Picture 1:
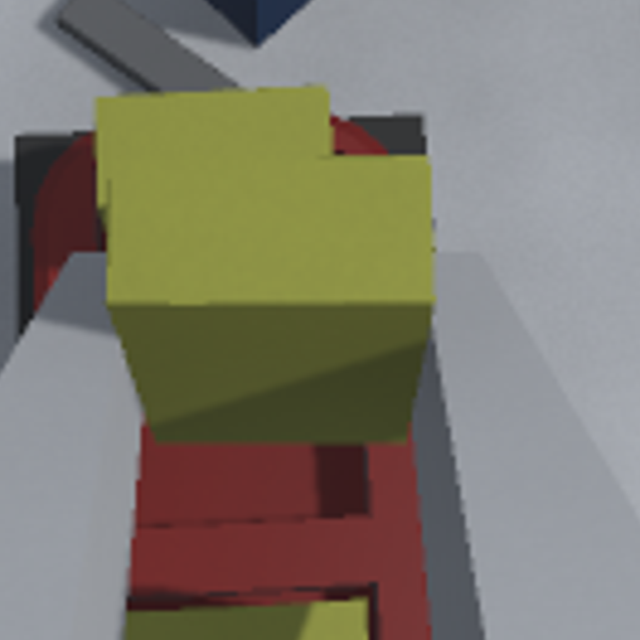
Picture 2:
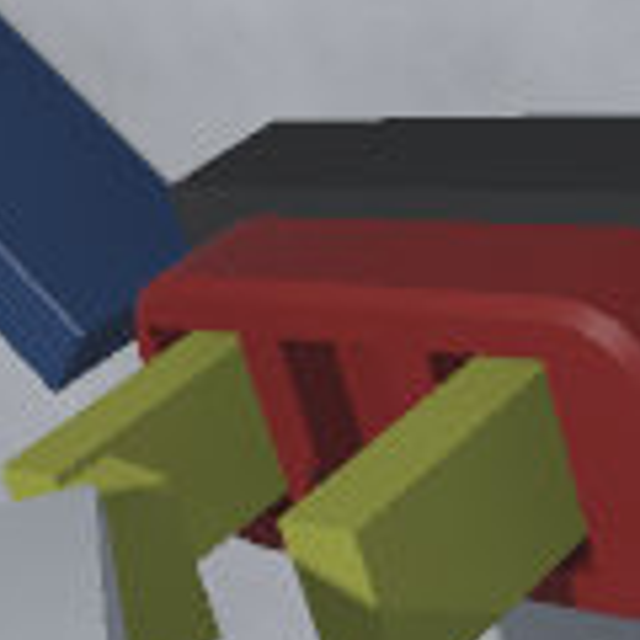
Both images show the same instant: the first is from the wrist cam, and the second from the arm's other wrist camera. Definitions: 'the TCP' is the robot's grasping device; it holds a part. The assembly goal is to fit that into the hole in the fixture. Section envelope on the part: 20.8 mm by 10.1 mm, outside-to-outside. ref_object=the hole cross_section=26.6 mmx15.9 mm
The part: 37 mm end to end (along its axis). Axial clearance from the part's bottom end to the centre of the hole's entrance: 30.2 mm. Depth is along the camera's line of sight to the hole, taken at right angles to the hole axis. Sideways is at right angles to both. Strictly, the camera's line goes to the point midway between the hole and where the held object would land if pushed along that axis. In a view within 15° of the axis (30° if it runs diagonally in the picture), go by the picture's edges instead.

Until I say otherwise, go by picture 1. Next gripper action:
Swing the part's tail end 6° down in the image, pivoting on its tip. Roll it 3° counterclockwise, as seen from its tail end. Shift the part 4.6 mm left. Then push it straight in.
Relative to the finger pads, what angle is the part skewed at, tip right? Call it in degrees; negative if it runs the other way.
+1
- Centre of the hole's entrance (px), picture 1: [234, 446]
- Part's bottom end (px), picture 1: [280, 386]
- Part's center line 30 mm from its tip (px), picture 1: [272, 267]
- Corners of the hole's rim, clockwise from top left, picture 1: [100, 375], [360, 361], [372, 515], [106, 530]
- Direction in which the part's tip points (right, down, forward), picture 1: [-0.01, 0.46, 0.89]
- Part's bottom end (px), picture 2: [165, 546]
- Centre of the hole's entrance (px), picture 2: [358, 442]
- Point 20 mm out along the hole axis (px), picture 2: [245, 534]
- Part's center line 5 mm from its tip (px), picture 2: [130, 571]
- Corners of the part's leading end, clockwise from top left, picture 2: [108, 454], [166, 475], [222, 637], [164, 612]
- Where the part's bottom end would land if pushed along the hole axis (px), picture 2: [342, 407]
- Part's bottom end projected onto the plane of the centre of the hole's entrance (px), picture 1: [280, 436]
